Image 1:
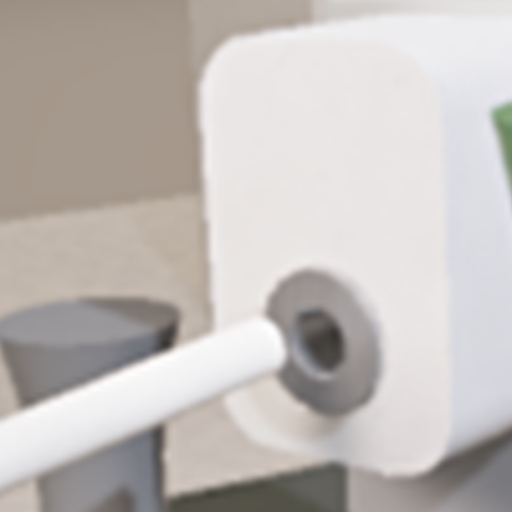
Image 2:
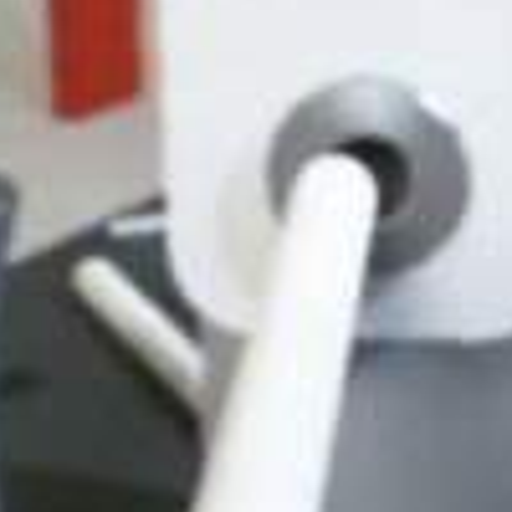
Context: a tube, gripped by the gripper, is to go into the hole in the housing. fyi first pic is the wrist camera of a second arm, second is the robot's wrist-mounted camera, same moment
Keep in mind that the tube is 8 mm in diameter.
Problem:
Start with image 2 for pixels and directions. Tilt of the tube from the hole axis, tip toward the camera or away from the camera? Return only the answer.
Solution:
toward
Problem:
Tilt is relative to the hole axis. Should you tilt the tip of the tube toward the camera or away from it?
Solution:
away
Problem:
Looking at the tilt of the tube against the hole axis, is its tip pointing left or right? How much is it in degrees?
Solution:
left, 1°
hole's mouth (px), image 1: (317,342)
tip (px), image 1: (261,347)
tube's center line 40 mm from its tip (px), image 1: (53,436)
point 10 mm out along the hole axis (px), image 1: (271,359)
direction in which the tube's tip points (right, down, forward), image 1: [0.58, -0.25, 0.78]
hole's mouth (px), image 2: (368,181)
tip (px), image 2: (333,196)
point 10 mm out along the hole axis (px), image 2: (360,210)
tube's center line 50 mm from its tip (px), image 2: (278,422)
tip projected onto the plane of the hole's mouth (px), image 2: (341,171)
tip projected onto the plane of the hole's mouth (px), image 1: (302,333)
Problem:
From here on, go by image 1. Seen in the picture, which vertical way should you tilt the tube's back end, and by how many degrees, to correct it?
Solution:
Up, 2°
